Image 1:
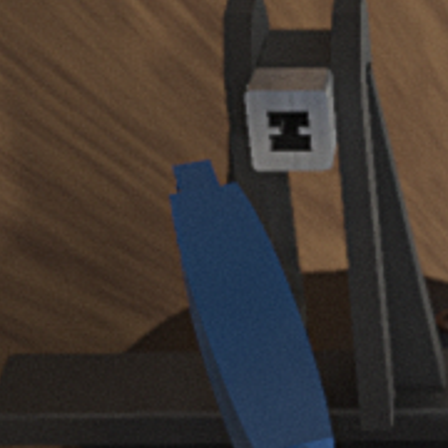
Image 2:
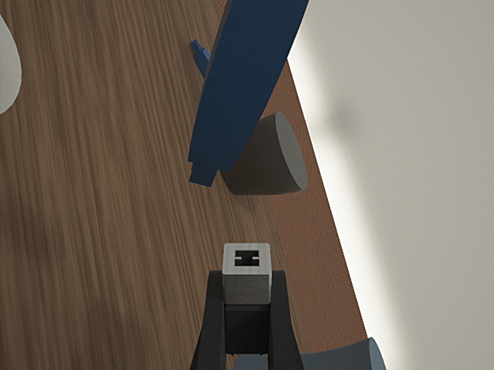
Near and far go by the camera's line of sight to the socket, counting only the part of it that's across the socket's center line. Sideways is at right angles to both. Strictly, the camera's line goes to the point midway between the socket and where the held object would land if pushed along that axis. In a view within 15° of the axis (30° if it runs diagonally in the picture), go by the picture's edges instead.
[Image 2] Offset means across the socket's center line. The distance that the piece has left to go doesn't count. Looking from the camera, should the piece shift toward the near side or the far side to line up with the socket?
Near side
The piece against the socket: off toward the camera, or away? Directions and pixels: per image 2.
away
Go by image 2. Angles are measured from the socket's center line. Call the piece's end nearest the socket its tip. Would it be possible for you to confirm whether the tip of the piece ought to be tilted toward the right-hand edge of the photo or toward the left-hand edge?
It ought to be tilted toward the right-hand edge.
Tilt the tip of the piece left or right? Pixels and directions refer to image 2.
Right
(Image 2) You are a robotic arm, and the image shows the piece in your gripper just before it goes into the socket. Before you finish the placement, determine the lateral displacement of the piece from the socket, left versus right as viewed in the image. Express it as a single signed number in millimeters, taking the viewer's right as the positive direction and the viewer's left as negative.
-7.9 mm
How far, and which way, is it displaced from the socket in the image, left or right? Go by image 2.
7.9 mm left
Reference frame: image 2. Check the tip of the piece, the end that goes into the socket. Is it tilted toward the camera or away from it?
Away from it
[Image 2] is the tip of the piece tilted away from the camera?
yes
